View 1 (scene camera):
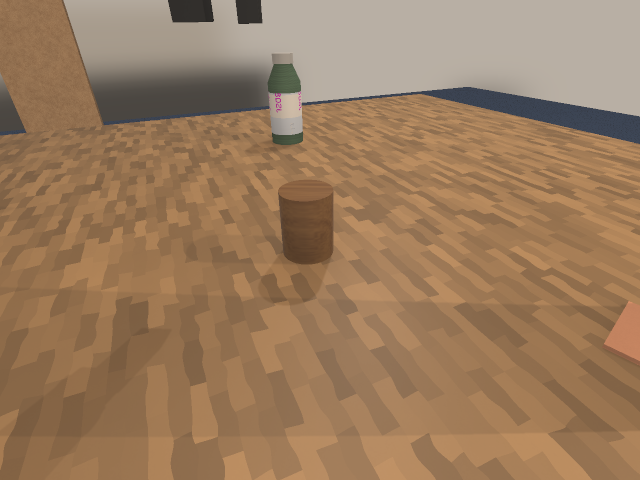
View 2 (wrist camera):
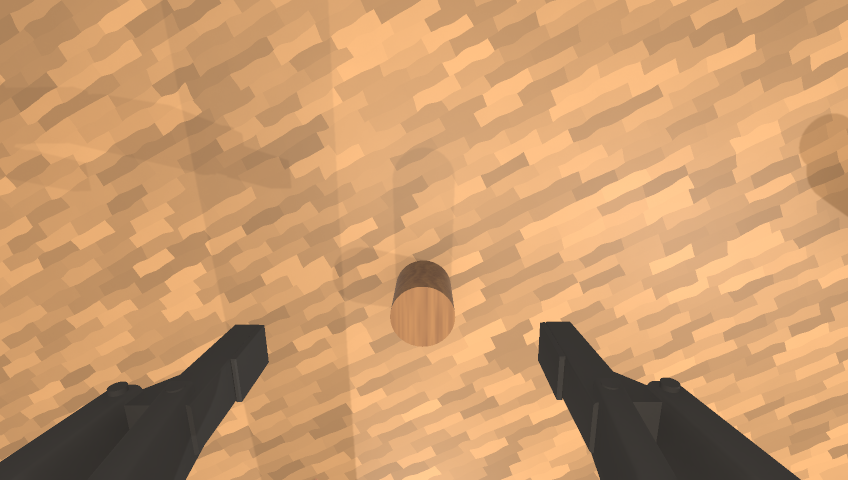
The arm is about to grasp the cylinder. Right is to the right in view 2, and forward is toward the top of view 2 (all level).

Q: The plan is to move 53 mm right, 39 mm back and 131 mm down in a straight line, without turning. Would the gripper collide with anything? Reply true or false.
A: true
